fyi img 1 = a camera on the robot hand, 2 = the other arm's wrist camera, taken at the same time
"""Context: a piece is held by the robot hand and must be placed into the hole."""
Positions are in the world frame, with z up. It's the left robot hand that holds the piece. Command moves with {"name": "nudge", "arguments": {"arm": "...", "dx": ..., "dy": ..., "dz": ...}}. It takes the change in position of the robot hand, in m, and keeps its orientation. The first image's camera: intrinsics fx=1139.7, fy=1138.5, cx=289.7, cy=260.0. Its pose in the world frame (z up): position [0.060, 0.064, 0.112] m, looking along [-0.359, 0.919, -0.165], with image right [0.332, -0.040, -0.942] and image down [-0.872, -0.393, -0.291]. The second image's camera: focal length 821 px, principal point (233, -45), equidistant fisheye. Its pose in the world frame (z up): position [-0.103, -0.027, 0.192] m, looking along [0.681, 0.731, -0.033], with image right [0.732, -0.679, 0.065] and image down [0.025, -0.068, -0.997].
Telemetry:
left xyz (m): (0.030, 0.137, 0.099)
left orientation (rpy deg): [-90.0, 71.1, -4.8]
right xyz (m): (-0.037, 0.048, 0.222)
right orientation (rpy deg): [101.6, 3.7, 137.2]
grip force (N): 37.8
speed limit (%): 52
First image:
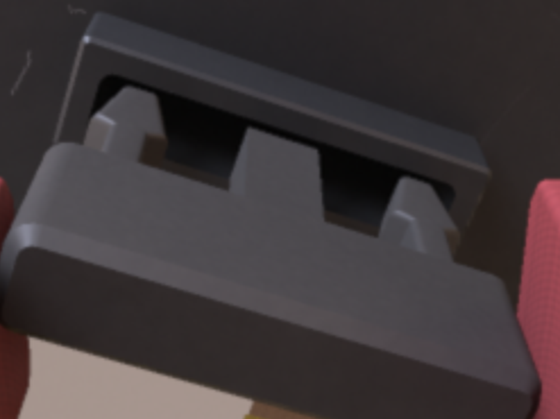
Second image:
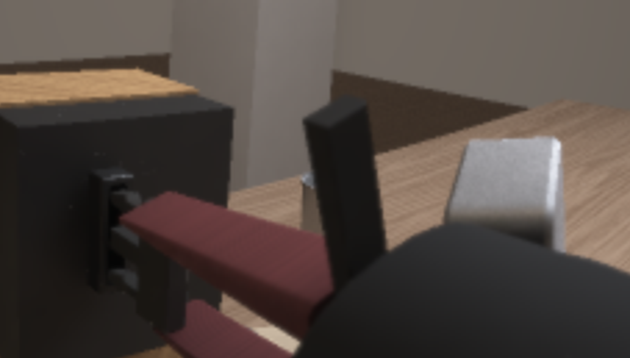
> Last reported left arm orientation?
[-90.0, 71.1, -4.8]
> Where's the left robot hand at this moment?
(0.030, 0.137, 0.099)
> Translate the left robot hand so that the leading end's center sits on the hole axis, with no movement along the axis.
{"name": "nudge", "arguments": {"arm": "left", "dx": 0.000, "dy": 0.000, "dz": 0.000}}
